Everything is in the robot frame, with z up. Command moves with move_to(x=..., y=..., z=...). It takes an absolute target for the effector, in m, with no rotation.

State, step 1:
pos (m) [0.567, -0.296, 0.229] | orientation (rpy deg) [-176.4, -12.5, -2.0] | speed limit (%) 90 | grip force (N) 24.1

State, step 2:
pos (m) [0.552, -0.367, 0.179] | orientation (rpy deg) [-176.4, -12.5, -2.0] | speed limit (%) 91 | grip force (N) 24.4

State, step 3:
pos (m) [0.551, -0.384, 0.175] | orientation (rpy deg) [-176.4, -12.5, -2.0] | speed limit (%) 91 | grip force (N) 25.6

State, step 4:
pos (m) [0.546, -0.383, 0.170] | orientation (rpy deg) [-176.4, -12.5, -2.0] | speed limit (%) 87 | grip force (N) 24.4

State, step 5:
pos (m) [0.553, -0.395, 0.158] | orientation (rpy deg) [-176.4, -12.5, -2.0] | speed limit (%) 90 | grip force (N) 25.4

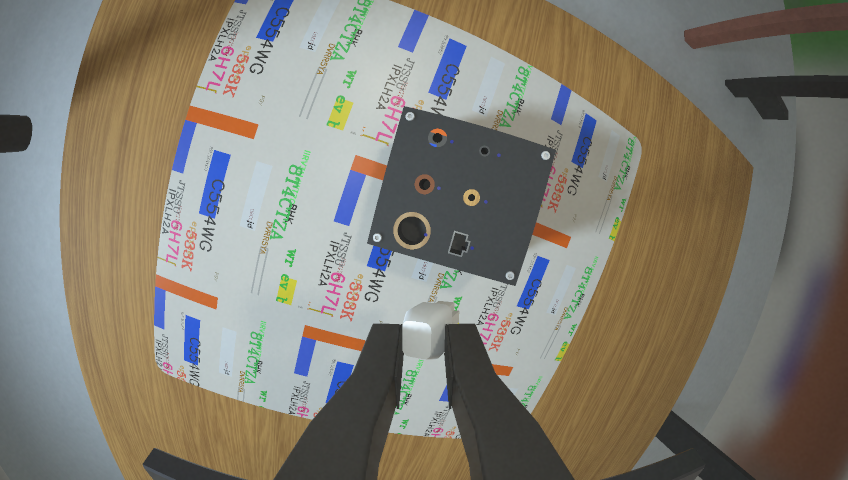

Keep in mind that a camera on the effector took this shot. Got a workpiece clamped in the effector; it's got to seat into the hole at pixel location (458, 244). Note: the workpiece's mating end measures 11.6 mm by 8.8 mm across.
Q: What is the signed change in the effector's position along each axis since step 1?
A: [-0.014, -0.099, -0.071]
